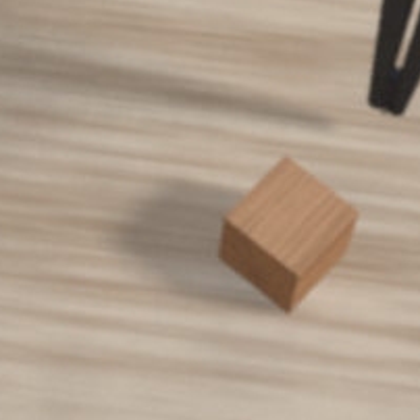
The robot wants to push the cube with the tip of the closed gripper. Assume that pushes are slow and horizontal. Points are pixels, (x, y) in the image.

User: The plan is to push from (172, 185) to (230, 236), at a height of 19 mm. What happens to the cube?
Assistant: It slides, and turns counterclockwise by about 20° (seen from above).
